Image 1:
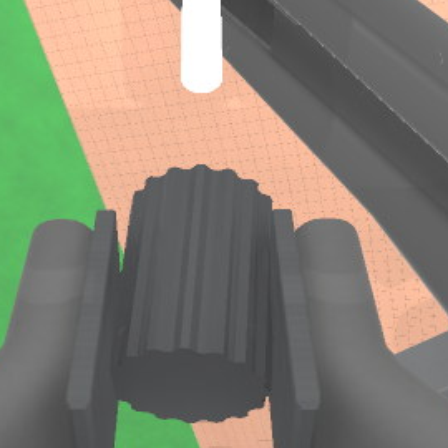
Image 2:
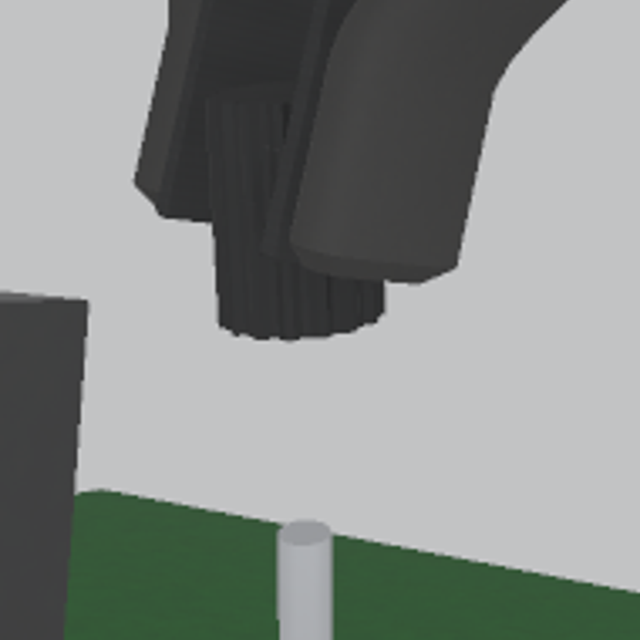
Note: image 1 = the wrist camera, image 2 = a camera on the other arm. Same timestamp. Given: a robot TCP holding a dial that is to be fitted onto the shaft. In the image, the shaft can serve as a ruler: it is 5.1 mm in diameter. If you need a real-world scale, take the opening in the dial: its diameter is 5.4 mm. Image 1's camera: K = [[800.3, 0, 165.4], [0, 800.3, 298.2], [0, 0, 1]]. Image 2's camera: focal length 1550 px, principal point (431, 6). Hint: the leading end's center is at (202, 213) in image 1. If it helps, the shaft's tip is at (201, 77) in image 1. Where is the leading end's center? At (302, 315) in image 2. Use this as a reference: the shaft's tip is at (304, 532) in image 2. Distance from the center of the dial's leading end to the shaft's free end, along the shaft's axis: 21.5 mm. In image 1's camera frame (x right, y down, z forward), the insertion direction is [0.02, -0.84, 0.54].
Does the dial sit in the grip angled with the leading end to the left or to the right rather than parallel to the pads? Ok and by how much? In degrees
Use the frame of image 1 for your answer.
right, 4°
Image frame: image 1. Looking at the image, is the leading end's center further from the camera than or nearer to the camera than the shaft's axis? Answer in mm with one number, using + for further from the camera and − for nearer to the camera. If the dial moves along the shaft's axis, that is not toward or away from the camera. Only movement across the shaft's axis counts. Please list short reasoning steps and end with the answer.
Image 1: leading end at (202, 213), shaft at (201, 77)
Image 2: leading end at (302, 315), shaft at (304, 532)
Let g be the gap along the axis, d the offset away from image 1's camera, and s the offset to the right in image 1
s ≈ 0.0 mm
In image 1 it looks 14.3 mm out along the axis: 0.67 g + 0.75 d = 14.3
In image 2 it looks 19.2 mm out along the axis: 0.89 g - 0.27 d - 0.36 s = 19.2
Solving: g = 21.5 mm, d = -0.2 mm
=> -0.2
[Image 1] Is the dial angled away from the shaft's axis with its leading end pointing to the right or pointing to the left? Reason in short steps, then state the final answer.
Leading end at (202, 213)
20 mm back along its center line: (188, 377)
If it were straight, that would be at (203, 378)
The difference has a component of 15.0 px to the left
At about 10.5 px/mm, that's 15.0 / 10.5 = 1.4 mm
Its back end leans asin(1.4 / 20) = 4° that way, so its leading end points to the right
=> right
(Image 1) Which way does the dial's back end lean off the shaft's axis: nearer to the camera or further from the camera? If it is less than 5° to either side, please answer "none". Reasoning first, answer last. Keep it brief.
If it were straight, the dial would be seen about 51° from end-on
It's seen about 51° from end-on
Its back end leans 51 - 51 = 0°
=> none
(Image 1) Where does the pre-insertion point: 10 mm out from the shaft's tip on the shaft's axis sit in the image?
(202, 136)
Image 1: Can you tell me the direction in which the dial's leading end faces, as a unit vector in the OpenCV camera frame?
[0.09, -0.84, 0.54]
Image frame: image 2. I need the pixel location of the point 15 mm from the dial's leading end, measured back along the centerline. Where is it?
(293, 157)
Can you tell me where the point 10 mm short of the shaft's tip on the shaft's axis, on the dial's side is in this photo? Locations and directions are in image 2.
(303, 432)
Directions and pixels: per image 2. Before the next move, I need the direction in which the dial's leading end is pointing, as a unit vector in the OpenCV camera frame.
[0.05, 1.00, 0.09]
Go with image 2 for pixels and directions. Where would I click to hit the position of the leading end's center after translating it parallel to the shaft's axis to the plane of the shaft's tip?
(304, 532)
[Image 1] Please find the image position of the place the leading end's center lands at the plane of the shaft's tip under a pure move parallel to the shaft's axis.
(201, 77)
